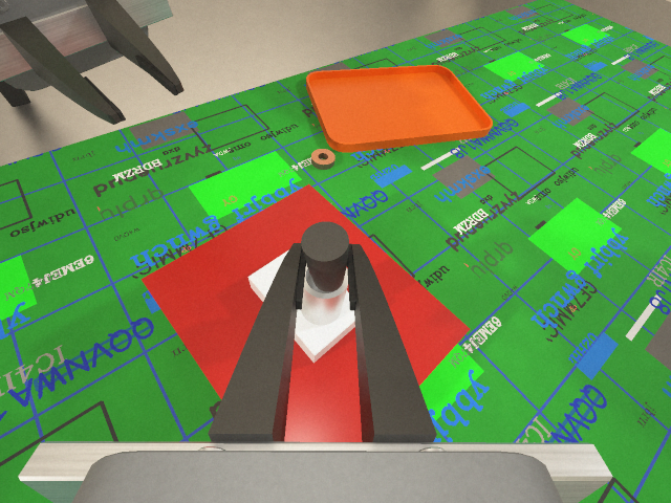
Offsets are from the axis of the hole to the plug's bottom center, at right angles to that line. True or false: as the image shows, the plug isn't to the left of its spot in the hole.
True
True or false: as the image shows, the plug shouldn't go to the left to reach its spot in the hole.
False
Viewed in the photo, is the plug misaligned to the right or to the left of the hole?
Right
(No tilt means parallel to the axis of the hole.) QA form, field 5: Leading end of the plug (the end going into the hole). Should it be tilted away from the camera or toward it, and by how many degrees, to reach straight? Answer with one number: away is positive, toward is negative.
-2°
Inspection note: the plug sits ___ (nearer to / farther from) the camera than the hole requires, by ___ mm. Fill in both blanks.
Nearer to, 3 mm
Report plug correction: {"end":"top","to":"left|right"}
{"end":"top","to":"right"}
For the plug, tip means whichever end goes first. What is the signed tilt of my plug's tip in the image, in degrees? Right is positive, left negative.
6°
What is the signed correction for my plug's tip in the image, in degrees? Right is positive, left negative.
-6°
